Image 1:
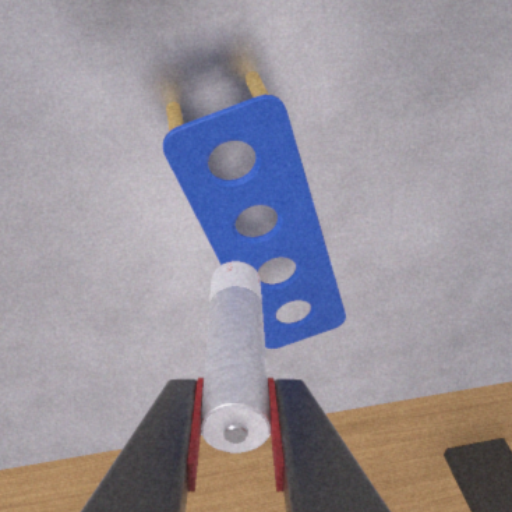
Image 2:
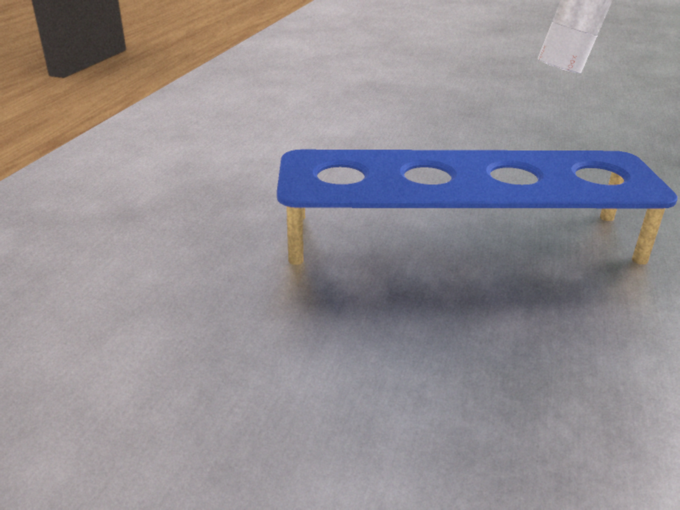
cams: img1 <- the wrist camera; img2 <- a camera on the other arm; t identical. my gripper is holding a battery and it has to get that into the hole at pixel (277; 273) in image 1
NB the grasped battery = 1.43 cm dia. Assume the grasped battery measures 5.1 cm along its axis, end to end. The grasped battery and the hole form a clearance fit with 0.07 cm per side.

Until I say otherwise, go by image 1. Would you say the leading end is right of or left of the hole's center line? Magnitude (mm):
Left, 14.2 mm

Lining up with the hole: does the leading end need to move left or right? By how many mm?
Right, 14.2 mm

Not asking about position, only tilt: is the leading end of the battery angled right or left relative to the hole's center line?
Right

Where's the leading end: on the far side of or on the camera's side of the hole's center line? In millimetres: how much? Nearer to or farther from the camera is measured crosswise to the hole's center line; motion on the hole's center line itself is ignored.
Camera's side, 39.3 mm

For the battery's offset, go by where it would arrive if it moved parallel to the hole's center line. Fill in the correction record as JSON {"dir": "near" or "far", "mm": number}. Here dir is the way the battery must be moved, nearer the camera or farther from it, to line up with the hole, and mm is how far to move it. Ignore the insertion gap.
{"dir": "far", "mm": 39.3}

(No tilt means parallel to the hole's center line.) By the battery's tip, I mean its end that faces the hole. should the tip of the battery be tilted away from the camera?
no

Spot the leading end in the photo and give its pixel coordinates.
(235, 281)

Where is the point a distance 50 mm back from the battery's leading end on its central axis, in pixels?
(235, 430)

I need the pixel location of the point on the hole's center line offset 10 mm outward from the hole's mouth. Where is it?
(284, 293)

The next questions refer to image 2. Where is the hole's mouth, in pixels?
(428, 171)

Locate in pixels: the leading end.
(558, 66)

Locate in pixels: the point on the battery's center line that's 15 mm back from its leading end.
(578, 18)

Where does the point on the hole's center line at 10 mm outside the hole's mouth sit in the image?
(430, 143)

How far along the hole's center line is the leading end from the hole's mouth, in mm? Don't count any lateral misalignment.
32.0 mm

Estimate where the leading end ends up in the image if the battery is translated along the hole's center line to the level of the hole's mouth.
(540, 159)

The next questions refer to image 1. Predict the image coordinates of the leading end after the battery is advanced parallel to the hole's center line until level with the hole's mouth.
(219, 211)
